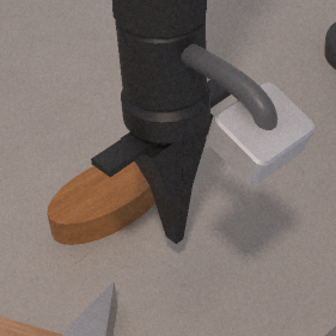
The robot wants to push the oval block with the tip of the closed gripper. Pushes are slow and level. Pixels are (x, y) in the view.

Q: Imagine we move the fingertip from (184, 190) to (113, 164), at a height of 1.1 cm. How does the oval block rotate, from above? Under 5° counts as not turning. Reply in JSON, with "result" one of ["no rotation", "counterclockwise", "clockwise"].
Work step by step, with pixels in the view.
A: In the view, it goes mostly left.
The center of mass is at (107, 197).
The push's line passes above the center of mass.
Pushing left, above the center of mass, turns it counterclockwise.
Answer: {"result": "counterclockwise"}
